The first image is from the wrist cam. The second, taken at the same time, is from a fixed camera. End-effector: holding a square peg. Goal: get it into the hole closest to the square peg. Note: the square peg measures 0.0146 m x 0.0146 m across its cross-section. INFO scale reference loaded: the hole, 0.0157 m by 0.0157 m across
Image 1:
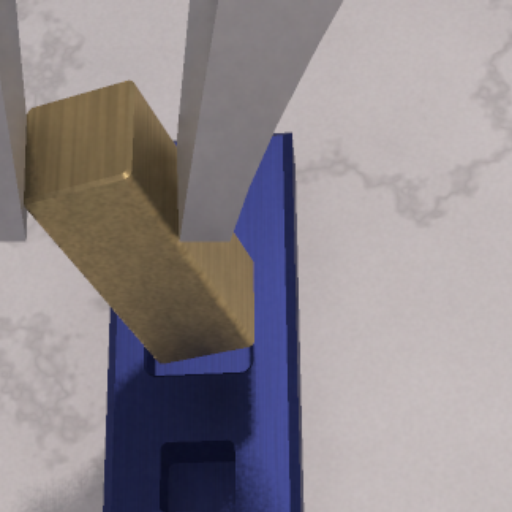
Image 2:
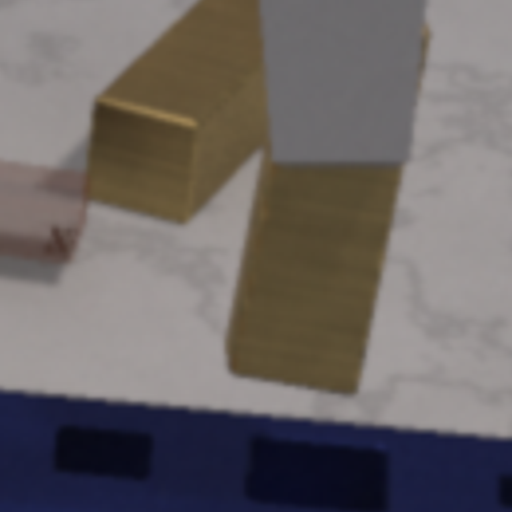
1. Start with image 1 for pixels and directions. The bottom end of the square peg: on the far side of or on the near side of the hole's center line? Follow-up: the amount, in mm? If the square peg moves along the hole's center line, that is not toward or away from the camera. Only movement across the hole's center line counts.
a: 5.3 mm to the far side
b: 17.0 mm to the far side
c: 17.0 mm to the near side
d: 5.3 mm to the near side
d
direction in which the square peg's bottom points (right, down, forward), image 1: [0.43, 0.45, 0.78]
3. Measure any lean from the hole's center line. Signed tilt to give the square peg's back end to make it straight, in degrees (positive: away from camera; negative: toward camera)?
-9°
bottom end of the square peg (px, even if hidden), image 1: (206, 312)
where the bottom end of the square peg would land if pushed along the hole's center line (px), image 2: (276, 481)
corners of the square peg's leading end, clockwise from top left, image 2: (227, 348), (346, 369), (353, 397), (231, 375)
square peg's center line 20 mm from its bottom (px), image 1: (149, 237)
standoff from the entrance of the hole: 13.8 mm
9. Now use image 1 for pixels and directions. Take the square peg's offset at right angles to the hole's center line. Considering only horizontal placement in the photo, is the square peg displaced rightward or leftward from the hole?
It's displaced rightward.
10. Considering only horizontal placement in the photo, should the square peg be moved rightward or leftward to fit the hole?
It should be moved leftward.
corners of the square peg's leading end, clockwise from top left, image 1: (163, 281), (251, 262), (252, 345), (161, 363)
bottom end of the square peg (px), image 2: (289, 372)
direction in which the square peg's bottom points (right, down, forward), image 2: [-0.21, 0.97, 0.12]
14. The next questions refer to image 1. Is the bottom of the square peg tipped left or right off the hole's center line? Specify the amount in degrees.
14 degrees right
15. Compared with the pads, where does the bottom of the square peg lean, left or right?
right
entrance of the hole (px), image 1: (198, 325)
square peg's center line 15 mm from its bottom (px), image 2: (316, 242)
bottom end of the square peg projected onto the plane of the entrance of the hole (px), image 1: (216, 353)
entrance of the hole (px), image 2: (319, 472)
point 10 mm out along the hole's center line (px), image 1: (190, 295)
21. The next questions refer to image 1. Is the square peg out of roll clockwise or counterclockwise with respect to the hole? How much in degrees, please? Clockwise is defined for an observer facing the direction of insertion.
1 degree counterclockwise
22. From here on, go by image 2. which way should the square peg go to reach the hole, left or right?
right
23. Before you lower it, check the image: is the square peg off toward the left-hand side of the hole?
Yes
